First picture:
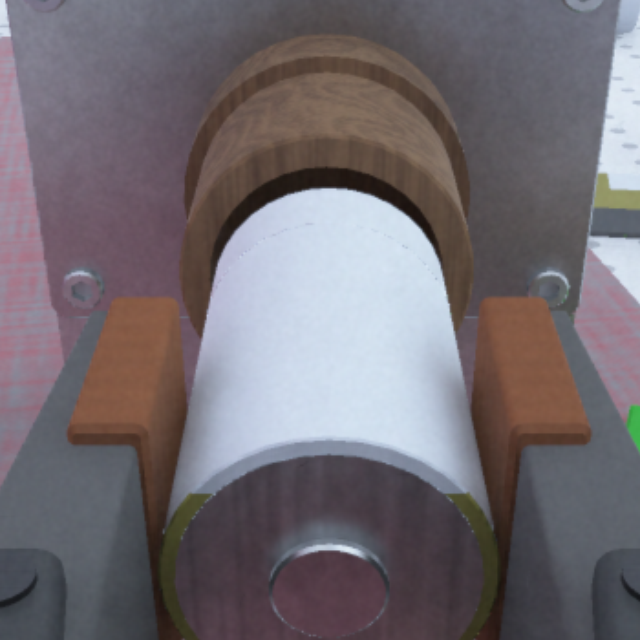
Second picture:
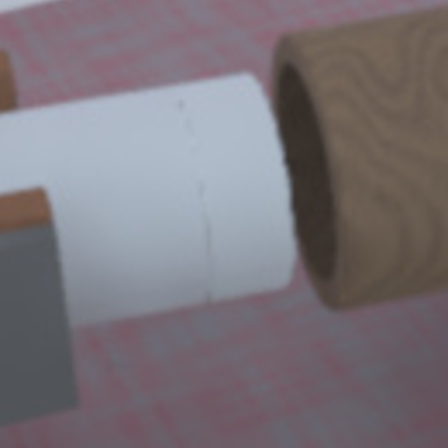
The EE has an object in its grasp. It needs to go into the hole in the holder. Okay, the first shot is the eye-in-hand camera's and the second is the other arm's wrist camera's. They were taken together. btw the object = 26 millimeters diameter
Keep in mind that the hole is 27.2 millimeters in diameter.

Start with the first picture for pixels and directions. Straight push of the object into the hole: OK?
Yes. It's lined up and straight, so guide it straight in.
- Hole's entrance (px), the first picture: [326, 280]
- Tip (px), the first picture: [328, 298]
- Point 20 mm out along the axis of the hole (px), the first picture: [326, 364]
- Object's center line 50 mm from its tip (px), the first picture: [329, 583]
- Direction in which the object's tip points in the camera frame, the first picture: [0.00, -0.55, 0.84]
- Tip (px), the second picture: [267, 179]
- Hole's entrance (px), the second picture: [305, 172]
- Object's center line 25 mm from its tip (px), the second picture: [63, 215]
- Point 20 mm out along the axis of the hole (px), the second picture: [144, 201]
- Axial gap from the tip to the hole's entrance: 4.8 mm
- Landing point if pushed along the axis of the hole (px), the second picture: [306, 172]
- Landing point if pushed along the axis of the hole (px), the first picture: [328, 279]

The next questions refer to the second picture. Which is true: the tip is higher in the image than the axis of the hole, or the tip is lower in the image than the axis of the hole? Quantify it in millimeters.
Lower, 0.1 mm
